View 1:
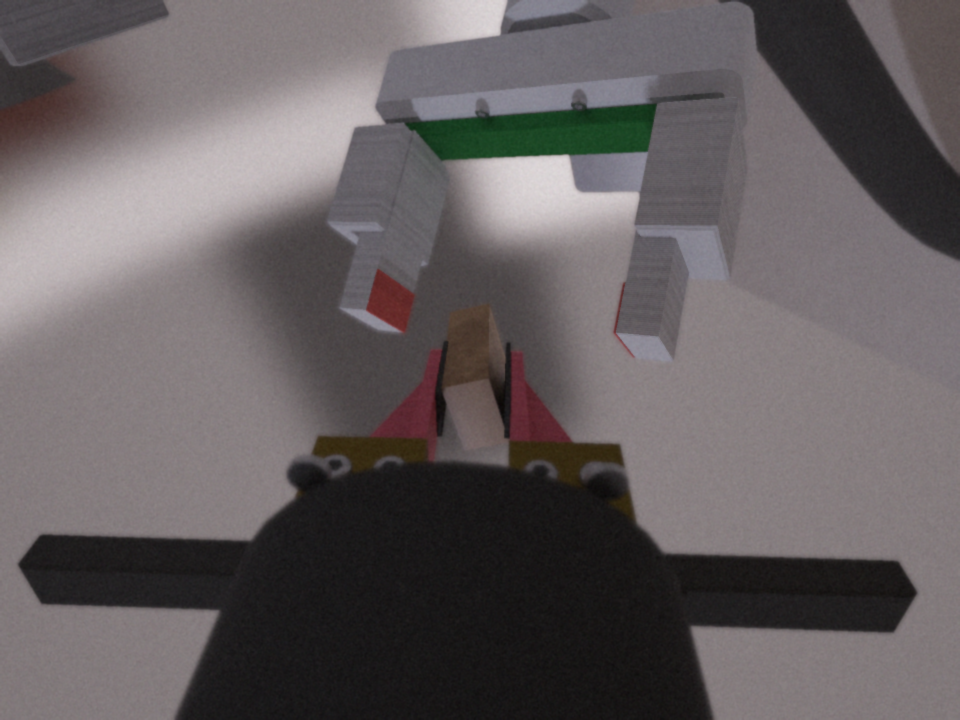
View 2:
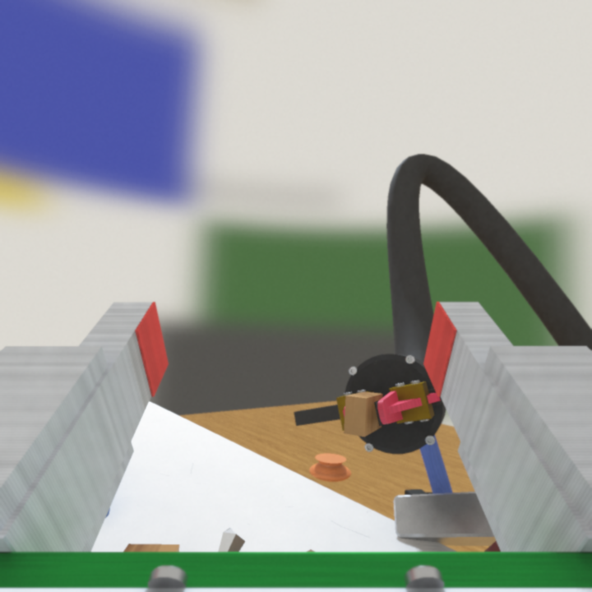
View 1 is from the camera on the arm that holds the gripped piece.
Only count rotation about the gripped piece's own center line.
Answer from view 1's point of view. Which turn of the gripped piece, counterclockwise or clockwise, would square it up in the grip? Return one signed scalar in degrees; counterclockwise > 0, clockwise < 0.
-15.4
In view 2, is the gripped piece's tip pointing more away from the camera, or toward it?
toward
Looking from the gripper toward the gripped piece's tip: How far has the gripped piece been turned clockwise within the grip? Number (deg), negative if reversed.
-15.4
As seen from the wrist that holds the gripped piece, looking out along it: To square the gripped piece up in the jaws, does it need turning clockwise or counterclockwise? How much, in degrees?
15.4 degrees clockwise
